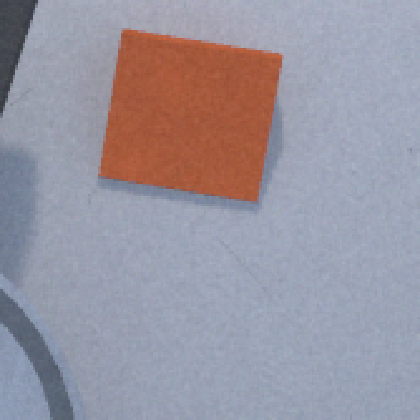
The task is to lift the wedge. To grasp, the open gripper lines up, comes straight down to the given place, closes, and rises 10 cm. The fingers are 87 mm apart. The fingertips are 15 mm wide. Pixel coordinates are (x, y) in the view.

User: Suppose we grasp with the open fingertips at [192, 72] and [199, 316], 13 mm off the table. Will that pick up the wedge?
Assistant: No
